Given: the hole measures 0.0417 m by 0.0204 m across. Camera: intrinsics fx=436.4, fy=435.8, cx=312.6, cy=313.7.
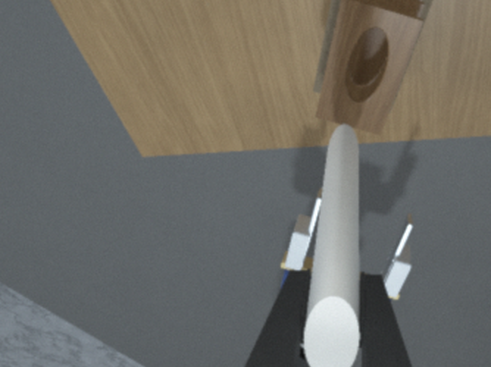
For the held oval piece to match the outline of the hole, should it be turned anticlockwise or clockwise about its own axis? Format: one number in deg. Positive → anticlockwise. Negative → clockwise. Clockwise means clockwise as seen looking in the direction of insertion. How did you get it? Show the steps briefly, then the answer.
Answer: Across its leading end, its midline runs from (326, 159) to (358, 160)
Matched to the hole, that would run from (327, 155) to (357, 163)
So it's rolled about 12° anticlockwise
Answer: -12

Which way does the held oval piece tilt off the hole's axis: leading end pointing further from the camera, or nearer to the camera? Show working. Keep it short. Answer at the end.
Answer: Leading end at (342, 159)
50 mm back along its center line: (339, 203)
If it were straight, that would be at (330, 223)
The difference has a component of 19.2 px nearer to the camera
At about 1.49 px/mm, that's 19.2 / 1.49 = 12.9 mm
Its back end leans asin(12.9 / 50) = 15° that way, so its leading end points further from the camera
Answer: Further

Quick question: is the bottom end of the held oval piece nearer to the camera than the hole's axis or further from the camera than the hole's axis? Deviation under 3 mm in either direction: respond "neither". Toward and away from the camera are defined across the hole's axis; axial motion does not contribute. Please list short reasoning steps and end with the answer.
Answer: Leading end at (342, 159), hole at (366, 68)
Gap along the axis ≈ 40.1 mm
Pushed straight in, it lands at (350, 117)
Its miss has a component of 50.8 px further from the camera
Scale that way ≈ 1.66 px/mm
Offset = 50.8 / 1.66 = 30.6 mm
Answer: Further

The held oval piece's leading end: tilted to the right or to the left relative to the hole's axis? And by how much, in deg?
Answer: Left, 3°
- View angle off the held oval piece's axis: 23°
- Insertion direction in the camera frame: [0.16, -0.83, 0.53]
